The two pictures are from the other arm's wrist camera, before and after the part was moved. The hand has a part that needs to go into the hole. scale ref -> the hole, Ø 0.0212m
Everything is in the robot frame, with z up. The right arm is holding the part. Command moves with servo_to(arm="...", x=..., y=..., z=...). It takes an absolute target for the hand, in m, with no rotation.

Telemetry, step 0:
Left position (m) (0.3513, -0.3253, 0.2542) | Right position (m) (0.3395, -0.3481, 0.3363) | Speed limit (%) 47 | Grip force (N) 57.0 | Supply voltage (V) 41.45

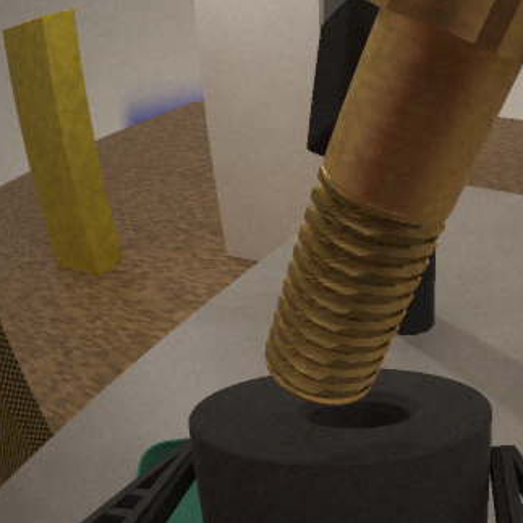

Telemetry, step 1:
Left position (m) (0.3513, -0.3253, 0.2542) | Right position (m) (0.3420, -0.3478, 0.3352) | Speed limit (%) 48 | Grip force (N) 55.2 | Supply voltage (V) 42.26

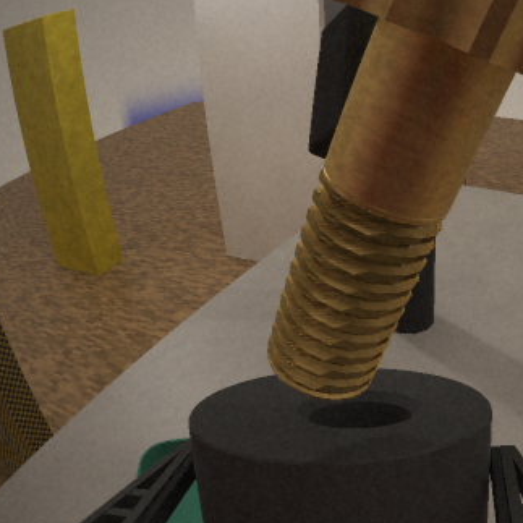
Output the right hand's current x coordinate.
0.3420 m
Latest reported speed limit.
48%
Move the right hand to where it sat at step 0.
servo_to(arm="right", x=0.3395, y=-0.3481, z=0.3363)
